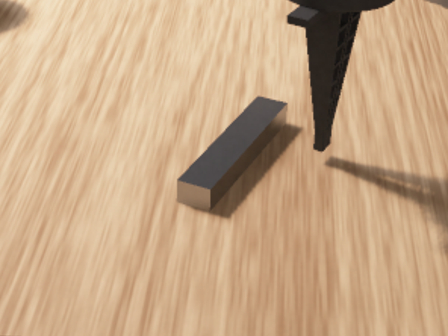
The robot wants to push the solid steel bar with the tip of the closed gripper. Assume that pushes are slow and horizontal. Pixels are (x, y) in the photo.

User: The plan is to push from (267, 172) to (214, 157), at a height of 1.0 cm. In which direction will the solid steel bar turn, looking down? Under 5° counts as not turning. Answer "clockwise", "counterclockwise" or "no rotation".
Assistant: clockwise
